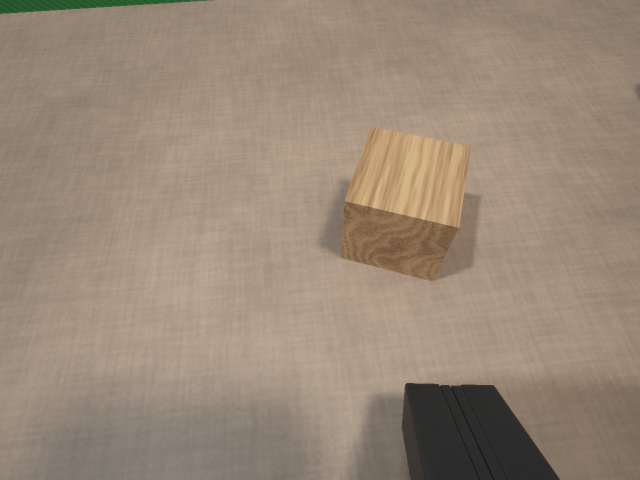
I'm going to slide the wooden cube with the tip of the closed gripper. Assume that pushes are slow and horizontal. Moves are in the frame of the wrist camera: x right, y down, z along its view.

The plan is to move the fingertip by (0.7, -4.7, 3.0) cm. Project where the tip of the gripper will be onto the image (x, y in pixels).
(440, 222)

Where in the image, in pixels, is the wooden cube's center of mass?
(402, 205)

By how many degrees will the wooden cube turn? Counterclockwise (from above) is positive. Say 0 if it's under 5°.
21

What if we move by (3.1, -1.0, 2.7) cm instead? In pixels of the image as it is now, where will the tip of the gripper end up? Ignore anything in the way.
(517, 339)

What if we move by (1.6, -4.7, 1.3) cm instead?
(489, 219)

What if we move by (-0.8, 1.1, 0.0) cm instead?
(412, 452)

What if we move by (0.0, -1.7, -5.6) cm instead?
(620, 468)

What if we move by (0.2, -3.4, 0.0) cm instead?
(455, 267)
